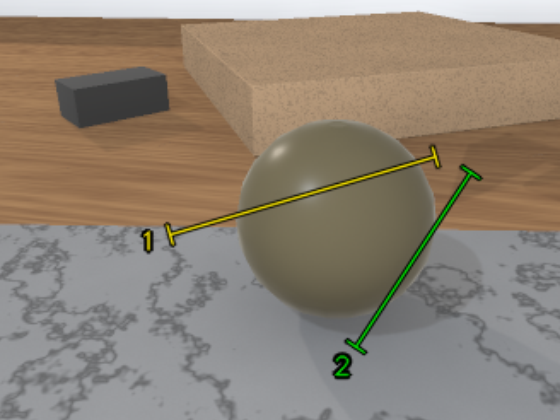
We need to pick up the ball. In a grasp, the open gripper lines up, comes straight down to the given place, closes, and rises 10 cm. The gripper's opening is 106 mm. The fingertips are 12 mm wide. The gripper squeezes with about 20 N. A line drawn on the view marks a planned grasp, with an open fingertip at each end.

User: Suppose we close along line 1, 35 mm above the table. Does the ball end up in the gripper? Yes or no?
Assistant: Yes
